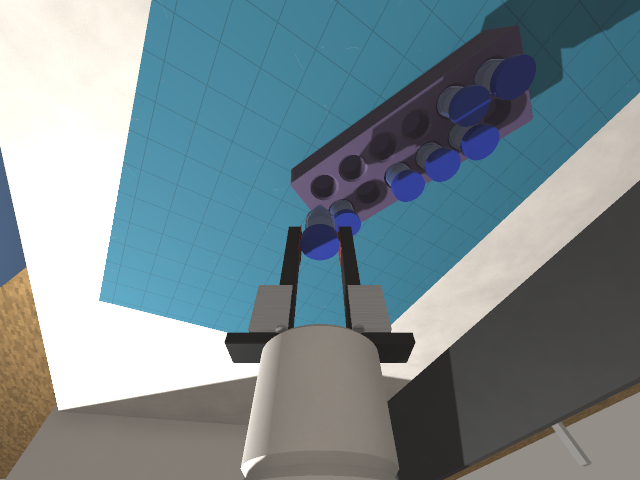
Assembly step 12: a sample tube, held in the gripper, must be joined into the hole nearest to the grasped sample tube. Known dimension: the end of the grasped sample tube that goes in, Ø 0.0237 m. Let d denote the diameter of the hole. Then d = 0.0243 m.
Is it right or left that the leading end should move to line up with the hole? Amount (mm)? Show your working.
Leading end at (320, 207), hole at (324, 187)
Gap along the axis ≈ 36.5 mm
Pushed straight in, it lands at (316, 190)
Its miss has a component of 8.1 px left
Scale that way ≈ 1.01 px/mm
Offset = 8.1 / 1.01 = 8.0 mm
Final answer: Right, 8.0 mm

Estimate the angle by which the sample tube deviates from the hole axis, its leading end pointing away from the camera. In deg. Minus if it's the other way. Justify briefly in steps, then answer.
Leading end at (320, 207)
50 mm back along its center line: (320, 243)
If it were straight, that would be at (326, 239)
The difference has a component of 2.6 px away from the camera
At about 1.12 px/mm, that's 2.6 / 1.12 = 2.3 mm
Its back end leans asin(2.3 / 50) = 3° that way, so its leading end points toward the camera
Final answer: -3

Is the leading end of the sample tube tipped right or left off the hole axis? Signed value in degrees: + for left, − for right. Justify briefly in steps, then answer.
Leading end at (320, 207)
50 mm back along its center line: (320, 243)
If it were straight, that would be at (326, 239)
The difference has a component of 6.8 px left
At about 1.37 px/mm, that's 6.8 / 1.37 = 5.0 mm
Its back end leans asin(5.0 / 50) = 6° that way, so its leading end points right
Final answer: -6
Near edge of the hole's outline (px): (322, 175)
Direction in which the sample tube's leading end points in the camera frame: [0.00, -0.62, 0.78]
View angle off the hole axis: 24°
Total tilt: 6°
